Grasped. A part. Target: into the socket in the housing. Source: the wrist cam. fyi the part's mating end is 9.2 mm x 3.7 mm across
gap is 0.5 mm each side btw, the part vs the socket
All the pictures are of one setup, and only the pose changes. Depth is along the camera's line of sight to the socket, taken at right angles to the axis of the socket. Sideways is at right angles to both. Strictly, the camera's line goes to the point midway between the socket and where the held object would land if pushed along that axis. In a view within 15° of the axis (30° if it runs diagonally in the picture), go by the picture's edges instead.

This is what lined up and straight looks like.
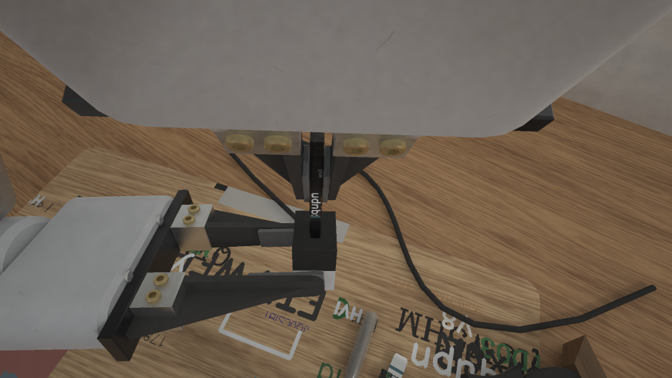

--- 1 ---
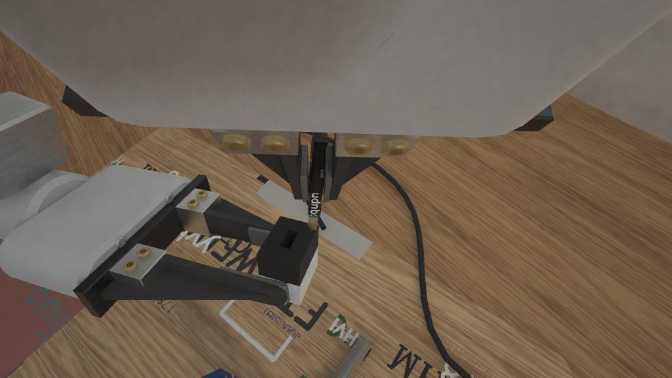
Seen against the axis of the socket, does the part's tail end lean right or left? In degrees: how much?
Right, 3.0°

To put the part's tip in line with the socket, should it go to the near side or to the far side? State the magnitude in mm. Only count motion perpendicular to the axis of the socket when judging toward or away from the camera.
Near side, 4.8 mm

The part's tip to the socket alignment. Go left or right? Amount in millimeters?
Left, 9.9 mm

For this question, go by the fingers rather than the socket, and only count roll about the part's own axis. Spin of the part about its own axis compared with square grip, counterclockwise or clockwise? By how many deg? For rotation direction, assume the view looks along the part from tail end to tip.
Counterclockwise, 2.4°
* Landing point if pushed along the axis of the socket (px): [311, 230]

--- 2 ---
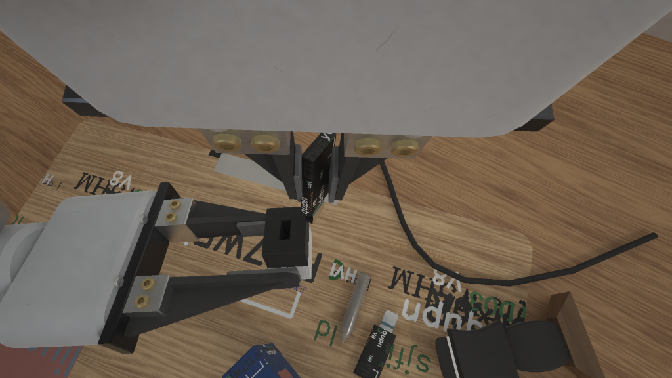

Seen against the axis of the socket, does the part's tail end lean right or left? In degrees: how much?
Right, 7.1°

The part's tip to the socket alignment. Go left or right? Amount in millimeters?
Left, 13.9 mm

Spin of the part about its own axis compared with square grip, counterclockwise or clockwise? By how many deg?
Clockwise, 29.9°
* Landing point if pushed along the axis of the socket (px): [315, 221]

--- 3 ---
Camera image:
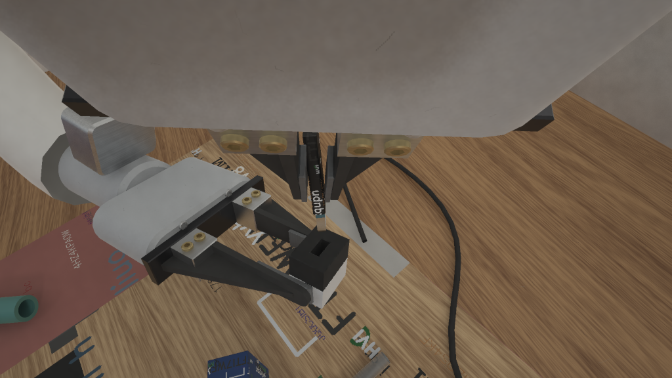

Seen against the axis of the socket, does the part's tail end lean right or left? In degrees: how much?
Left, 7.5°

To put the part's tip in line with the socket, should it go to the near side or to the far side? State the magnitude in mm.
Far side, 3.7 mm

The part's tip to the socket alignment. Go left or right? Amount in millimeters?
Left, 0.5 mm

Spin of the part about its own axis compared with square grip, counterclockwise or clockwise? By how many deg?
Clockwise, 0.2°
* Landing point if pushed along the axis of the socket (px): [321, 252]

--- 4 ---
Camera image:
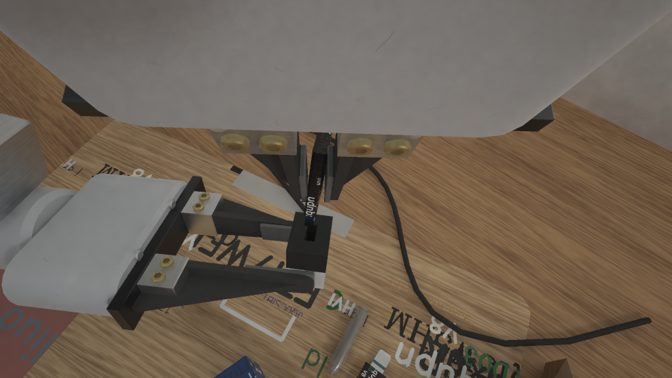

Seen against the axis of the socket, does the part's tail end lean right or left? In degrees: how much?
Right, 3.0°

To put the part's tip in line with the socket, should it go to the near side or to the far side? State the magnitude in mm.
Far side, 2.9 mm

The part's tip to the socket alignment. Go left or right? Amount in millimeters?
Right, 0.7 mm

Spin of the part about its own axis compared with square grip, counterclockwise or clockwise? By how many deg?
Clockwise, 9.4°
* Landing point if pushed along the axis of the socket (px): [309, 236]

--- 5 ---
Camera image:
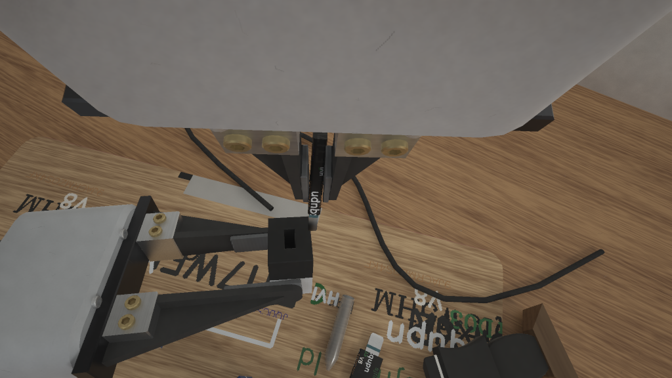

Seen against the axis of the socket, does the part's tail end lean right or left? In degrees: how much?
Right, 2.0°

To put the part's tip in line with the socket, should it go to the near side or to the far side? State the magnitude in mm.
Near side, 2.9 mm

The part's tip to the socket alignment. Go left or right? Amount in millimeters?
Left, 9.8 mm

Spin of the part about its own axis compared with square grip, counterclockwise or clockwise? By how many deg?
Counterclockwise, 0.2°
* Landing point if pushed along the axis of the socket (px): [312, 232]

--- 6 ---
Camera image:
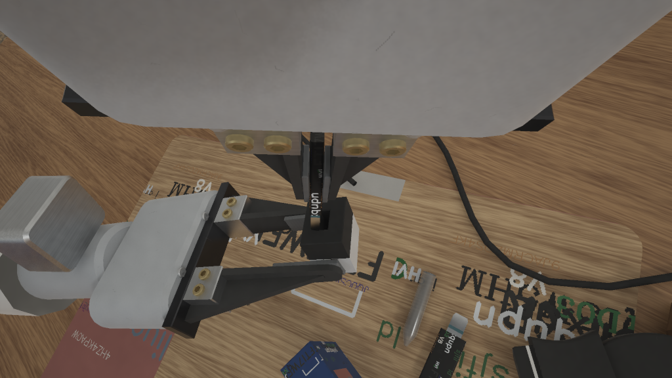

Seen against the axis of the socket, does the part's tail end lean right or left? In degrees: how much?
Right, 21.2°

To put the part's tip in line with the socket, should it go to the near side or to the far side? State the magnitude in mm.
Far side, 1.0 mm

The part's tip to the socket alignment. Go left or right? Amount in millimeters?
Right, 4.1 mm

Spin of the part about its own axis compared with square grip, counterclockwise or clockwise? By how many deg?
0.0°
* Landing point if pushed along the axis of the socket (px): [316, 225]

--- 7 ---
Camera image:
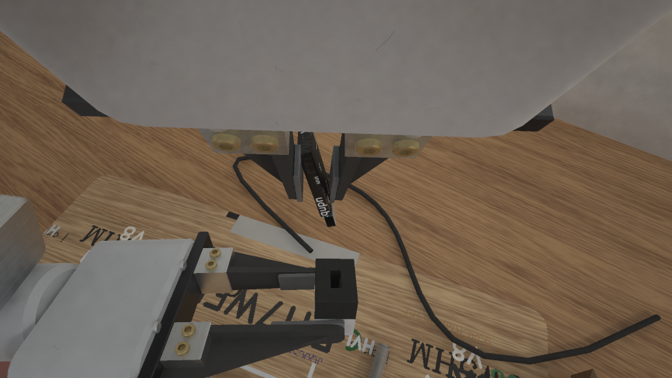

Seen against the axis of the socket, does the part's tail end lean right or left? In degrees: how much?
Left, 14.0°

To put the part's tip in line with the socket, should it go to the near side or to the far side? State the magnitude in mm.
Near side, 11.9 mm

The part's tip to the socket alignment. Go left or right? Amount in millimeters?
Right, 3.6 mm

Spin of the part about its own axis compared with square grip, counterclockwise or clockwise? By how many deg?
Counterclockwise, 1.2°
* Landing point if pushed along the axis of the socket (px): [329, 258]
